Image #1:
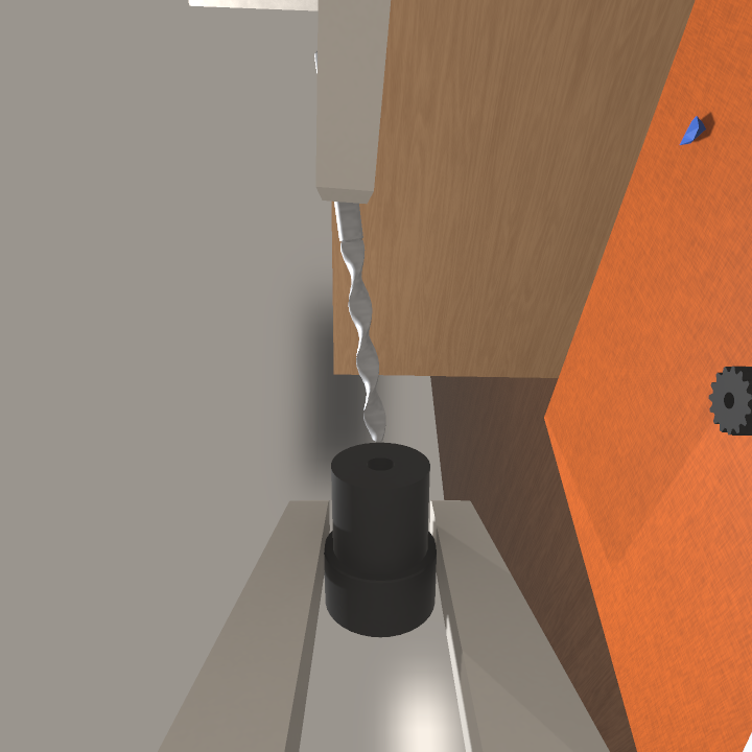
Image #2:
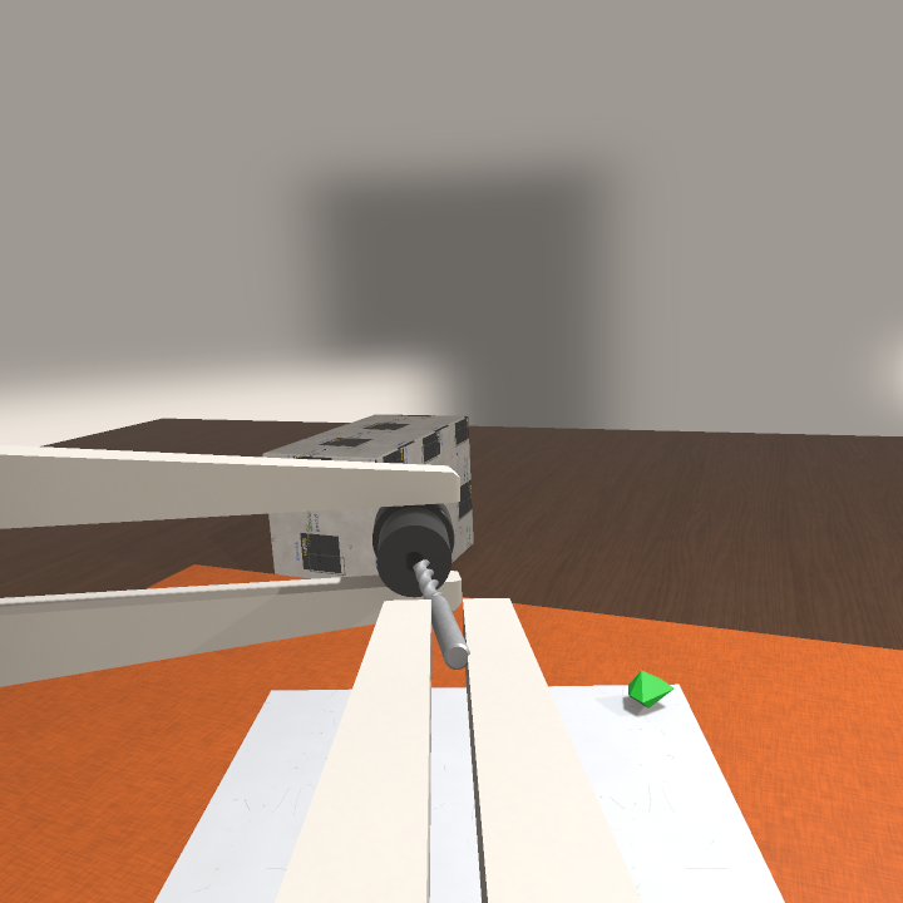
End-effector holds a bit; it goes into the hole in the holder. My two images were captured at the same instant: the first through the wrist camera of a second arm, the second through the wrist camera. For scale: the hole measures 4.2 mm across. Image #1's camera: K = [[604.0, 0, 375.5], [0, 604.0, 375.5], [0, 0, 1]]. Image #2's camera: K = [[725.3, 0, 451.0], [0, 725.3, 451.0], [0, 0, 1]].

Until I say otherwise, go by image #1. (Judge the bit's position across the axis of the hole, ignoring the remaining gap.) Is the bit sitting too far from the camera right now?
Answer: Yes
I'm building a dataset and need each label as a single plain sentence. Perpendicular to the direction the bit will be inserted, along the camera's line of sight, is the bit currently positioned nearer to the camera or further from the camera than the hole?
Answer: It is positioned further from the camera.
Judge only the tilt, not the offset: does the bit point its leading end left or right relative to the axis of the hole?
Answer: Right
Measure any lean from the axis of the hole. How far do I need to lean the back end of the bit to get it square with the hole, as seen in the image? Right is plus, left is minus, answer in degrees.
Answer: 7.0°
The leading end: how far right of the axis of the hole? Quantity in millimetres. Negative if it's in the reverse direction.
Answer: -0.5
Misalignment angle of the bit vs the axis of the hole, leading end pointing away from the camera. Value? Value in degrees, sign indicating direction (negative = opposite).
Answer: -3.8
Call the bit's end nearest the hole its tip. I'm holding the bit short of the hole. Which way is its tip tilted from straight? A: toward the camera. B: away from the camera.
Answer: A
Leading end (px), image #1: (377, 438)
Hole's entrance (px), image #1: (380, 464)
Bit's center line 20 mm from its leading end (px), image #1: (360, 306)
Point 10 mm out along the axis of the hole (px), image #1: (380, 402)
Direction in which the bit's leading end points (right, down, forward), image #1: [0.12, 0.96, 0.27]
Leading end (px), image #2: (421, 565)
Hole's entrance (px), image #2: (414, 561)
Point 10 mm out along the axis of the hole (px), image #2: (414, 579)
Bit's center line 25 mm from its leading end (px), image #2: (434, 598)
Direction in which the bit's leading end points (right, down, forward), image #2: [-0.12, -0.05, 0.99]
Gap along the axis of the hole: 3.6 mm
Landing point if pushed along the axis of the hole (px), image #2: (420, 559)
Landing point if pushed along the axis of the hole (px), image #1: (377, 460)
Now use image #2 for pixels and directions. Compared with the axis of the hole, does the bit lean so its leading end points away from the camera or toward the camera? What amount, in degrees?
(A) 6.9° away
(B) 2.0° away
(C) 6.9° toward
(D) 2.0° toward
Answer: A
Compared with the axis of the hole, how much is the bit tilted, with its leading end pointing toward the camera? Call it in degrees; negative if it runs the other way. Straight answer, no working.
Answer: -6.9
